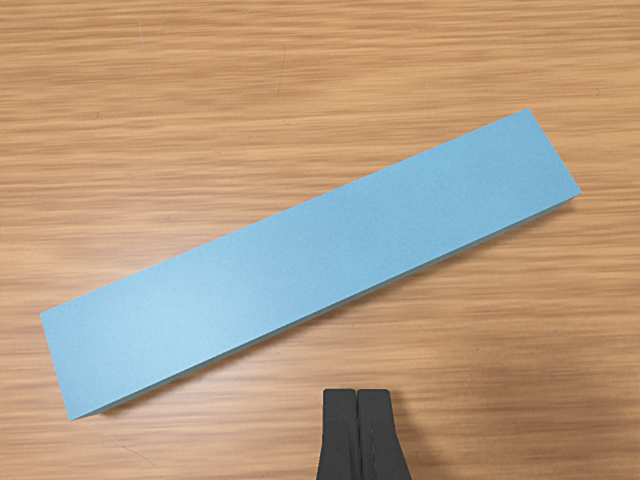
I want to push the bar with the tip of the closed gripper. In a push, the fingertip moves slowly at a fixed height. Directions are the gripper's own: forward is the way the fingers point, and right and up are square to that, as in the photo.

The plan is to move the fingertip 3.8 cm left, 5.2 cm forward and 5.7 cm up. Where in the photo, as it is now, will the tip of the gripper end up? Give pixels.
(220, 117)

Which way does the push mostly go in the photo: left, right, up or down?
up

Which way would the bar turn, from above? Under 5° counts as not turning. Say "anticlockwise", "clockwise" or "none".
clockwise
